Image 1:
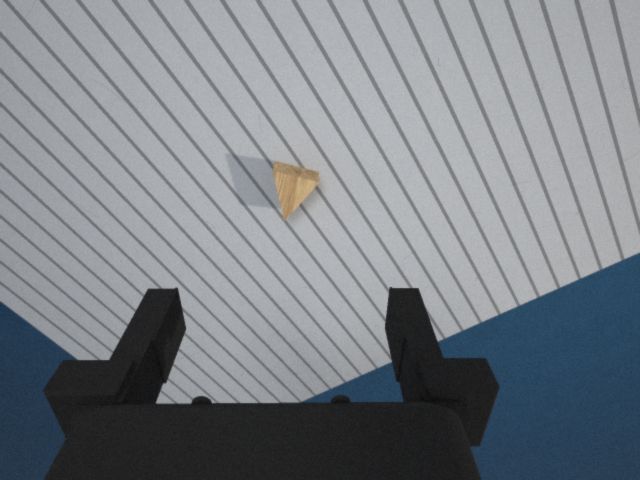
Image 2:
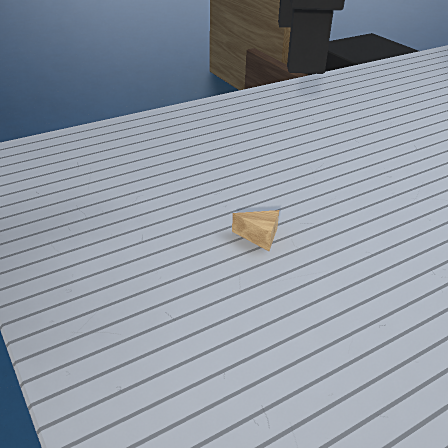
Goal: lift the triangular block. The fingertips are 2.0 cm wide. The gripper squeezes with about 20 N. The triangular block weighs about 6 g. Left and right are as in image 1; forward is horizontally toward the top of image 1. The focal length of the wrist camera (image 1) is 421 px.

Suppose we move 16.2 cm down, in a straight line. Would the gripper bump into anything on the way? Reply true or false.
true

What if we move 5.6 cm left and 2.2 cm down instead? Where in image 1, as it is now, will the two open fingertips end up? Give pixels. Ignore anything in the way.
[59, 276] and [244, 275]

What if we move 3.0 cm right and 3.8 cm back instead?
[270, 378] and [451, 377]

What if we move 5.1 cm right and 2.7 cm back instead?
[321, 358] and [507, 357]

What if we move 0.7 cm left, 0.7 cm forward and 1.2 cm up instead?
[149, 314] and [373, 313]

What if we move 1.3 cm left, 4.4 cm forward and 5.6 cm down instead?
[169, 144] and [345, 145]

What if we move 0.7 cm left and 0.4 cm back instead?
[166, 317] and [368, 317]

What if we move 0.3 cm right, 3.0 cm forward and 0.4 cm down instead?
[178, 232] and [400, 232]

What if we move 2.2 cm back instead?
[191, 351] and [382, 350]
